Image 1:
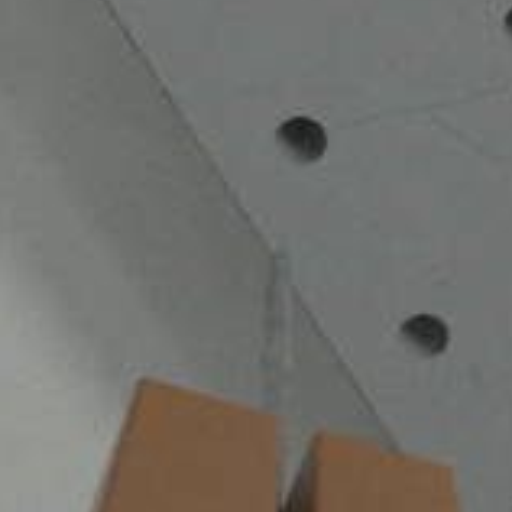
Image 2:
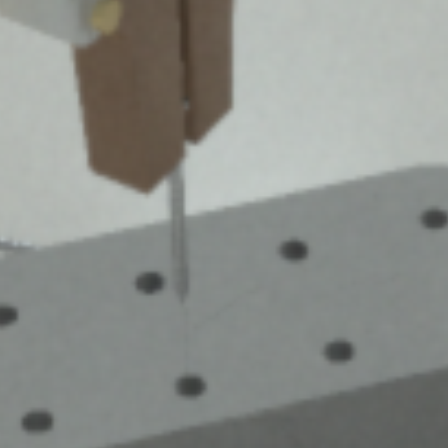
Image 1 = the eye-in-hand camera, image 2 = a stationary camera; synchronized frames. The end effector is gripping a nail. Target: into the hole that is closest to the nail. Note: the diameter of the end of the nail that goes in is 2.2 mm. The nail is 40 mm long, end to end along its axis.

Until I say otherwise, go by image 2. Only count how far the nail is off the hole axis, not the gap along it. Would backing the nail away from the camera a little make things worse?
No
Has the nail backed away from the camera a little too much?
No
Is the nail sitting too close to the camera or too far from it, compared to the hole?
Too close
